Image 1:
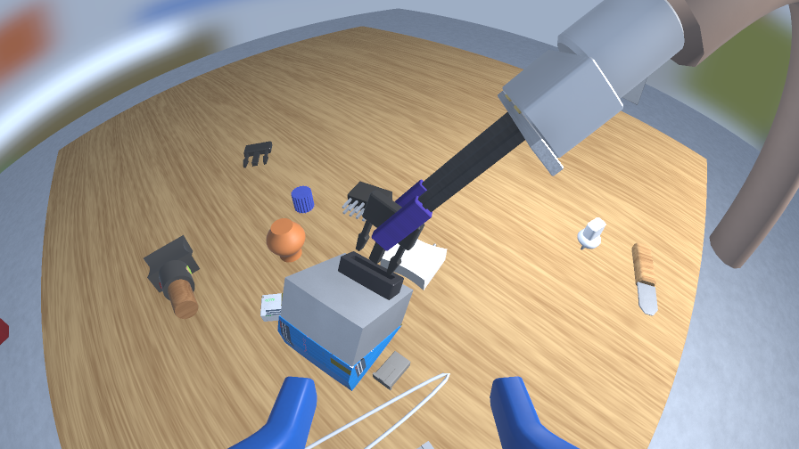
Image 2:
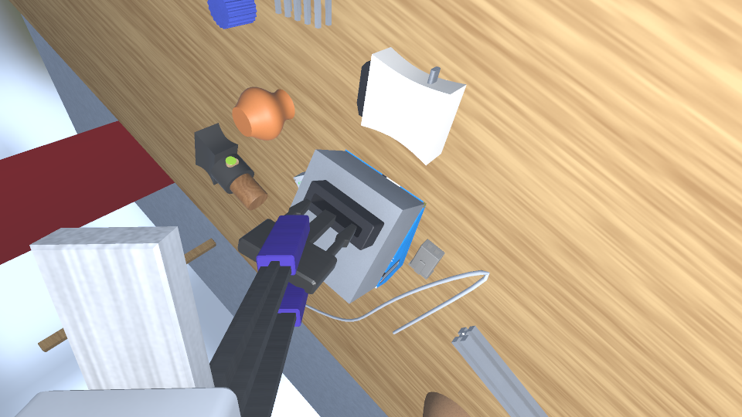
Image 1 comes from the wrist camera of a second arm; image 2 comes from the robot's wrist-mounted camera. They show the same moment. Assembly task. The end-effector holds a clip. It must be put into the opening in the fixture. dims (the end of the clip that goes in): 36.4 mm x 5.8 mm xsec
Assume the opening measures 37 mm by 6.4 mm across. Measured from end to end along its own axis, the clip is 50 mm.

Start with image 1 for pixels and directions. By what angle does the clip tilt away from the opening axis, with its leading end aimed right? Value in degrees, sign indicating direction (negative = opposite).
-6

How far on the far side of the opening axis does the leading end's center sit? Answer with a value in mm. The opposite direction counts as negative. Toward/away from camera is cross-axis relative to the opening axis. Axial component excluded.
0.0

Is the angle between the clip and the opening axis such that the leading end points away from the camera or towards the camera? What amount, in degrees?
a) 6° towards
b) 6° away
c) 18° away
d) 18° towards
c

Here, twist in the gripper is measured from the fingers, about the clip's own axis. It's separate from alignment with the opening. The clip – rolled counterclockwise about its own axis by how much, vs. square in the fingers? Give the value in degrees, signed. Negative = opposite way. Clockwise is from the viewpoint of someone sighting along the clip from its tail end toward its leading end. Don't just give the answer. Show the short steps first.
Across its leading end, its midline runs from (357, 246) to (392, 273)
Square in the fingers, that would run from (353, 251) to (395, 268)
So it's rolled about 22° clockwise
=> -22

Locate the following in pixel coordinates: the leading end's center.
(374, 260)

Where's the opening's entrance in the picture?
(372, 267)

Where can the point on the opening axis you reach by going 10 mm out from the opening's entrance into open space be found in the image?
(375, 255)

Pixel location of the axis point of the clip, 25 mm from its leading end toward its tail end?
(385, 235)

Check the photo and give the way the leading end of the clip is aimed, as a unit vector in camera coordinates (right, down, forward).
[-0.34, 0.72, 0.60]

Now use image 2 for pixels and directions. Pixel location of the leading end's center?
(329, 216)

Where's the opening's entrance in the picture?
(335, 214)

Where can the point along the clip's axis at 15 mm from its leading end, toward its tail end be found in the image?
(315, 229)

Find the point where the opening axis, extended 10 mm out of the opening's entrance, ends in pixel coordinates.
(325, 217)

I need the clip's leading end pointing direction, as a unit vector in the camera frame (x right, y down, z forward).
[0.38, -0.42, 0.82]

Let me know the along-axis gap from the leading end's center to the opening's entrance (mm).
5.9

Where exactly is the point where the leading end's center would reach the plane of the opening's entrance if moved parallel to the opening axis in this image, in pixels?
(336, 214)

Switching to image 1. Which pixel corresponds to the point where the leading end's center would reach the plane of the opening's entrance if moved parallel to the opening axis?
(372, 267)
